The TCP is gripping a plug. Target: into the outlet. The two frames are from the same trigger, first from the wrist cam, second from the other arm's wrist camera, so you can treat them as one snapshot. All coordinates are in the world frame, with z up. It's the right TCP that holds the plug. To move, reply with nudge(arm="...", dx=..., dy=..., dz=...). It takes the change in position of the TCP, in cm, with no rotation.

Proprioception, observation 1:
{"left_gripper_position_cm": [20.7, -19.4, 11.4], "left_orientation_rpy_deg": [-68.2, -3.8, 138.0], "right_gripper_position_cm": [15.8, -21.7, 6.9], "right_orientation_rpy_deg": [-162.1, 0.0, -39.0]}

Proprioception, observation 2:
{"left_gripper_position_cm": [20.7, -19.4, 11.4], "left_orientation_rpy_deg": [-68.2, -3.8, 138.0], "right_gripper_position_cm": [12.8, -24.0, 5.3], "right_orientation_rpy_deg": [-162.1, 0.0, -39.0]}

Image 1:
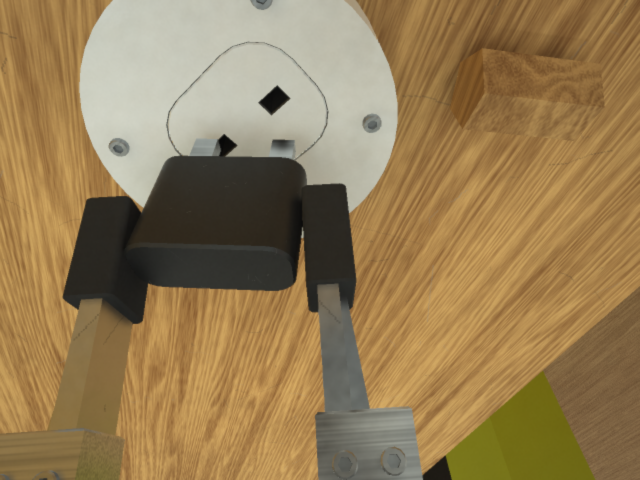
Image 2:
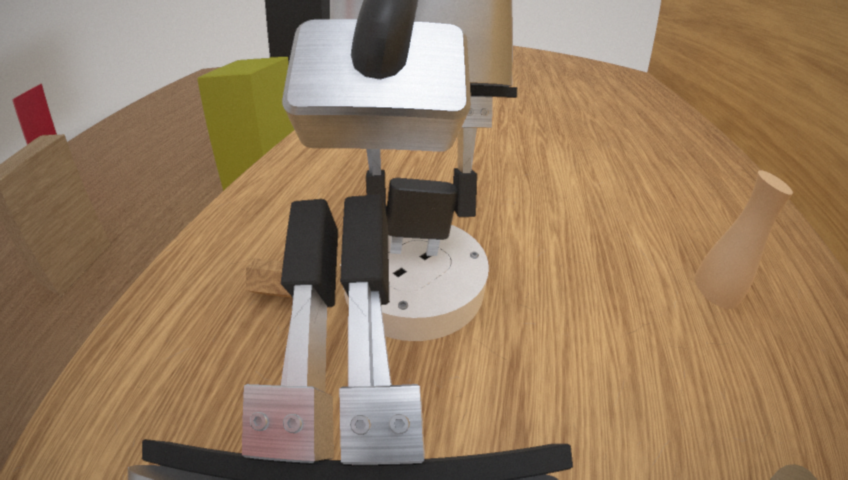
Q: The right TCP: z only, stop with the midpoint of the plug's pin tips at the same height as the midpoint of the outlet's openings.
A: nudge(arm="right", dx=0.0, dy=0.0, dz=-0.6)

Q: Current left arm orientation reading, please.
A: [-68.2, -3.8, 138.0]
